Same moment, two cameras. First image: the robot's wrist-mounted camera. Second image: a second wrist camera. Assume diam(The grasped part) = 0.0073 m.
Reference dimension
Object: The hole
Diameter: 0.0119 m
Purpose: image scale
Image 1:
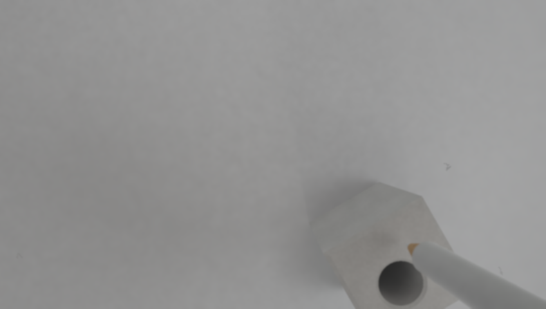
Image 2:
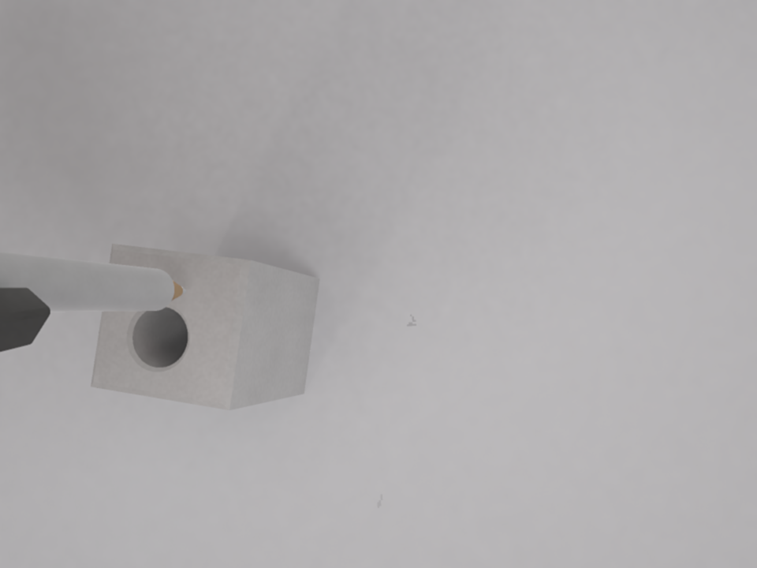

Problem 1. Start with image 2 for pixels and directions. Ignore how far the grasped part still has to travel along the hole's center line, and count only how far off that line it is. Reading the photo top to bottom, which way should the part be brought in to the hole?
Toward the bottom

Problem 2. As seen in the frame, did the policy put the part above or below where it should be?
Above

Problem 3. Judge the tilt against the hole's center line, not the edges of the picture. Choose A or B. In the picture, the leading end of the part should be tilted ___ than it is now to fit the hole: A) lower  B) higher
A

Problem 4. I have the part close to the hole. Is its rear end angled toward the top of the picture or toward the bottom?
Bottom

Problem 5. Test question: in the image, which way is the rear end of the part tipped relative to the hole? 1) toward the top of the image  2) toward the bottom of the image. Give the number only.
2

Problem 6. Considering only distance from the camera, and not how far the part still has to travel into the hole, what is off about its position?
It is too close to the camera

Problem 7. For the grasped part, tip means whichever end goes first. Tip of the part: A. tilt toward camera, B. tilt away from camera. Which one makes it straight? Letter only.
A

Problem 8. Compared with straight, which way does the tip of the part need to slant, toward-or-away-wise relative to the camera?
Toward the camera
